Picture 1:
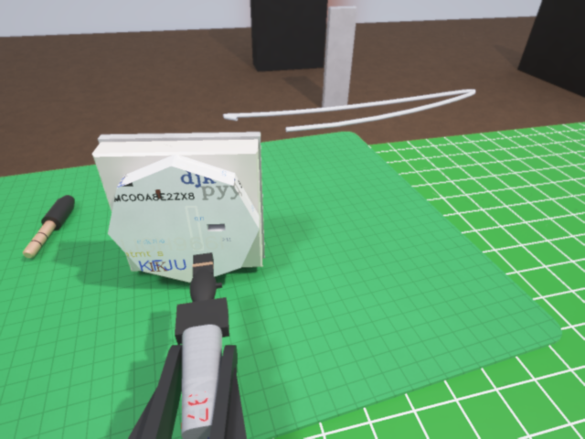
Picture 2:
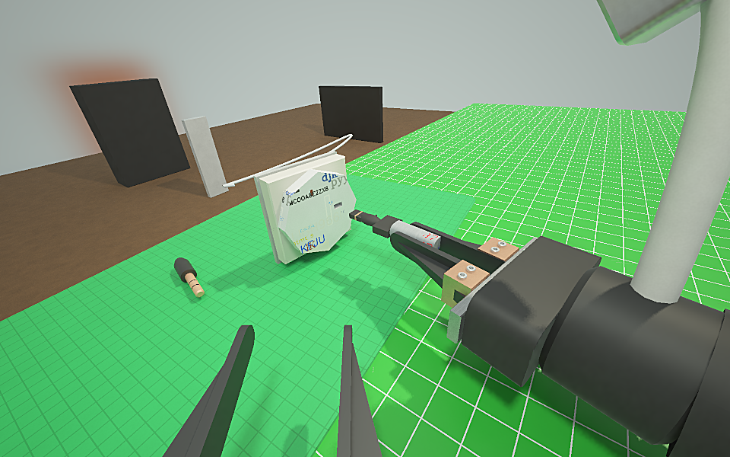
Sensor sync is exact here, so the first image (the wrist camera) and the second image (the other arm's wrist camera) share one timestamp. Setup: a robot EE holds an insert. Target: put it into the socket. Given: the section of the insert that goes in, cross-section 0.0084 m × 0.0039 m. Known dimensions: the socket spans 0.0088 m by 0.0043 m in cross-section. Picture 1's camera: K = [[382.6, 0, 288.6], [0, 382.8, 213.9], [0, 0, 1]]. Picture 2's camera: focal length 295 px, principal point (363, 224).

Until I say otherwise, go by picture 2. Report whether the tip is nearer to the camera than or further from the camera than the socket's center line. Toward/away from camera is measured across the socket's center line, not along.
Nearer
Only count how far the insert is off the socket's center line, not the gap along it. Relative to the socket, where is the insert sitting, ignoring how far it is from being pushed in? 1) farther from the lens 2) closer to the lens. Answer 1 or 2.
2
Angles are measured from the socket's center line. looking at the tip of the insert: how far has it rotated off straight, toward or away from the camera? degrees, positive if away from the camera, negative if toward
-5°
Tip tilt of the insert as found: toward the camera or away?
As found, the tip is tilted 5° toward the camera.
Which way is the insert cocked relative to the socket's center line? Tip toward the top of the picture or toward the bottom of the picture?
Down
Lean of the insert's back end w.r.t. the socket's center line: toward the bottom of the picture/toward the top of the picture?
Up
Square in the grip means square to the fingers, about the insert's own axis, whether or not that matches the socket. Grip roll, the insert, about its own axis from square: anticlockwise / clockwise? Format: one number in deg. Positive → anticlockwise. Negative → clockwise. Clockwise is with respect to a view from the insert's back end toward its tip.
2
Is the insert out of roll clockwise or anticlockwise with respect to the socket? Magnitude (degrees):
2° anticlockwise
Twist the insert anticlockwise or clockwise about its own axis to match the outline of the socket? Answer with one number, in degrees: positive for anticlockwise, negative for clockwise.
-2
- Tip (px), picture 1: (203, 256)
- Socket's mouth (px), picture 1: (216, 227)
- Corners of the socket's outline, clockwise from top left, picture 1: (206, 224), (224, 223), (225, 230), (207, 231)
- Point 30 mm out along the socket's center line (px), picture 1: (209, 271)
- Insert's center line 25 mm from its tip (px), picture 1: (203, 300)
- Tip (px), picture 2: (352, 213)
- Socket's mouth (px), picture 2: (338, 205)
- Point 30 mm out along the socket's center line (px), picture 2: (362, 216)
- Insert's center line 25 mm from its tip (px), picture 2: (377, 222)
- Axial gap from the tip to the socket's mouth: 0.0223 m
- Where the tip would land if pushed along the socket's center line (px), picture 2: (334, 205)
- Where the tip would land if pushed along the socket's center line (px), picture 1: (208, 225)
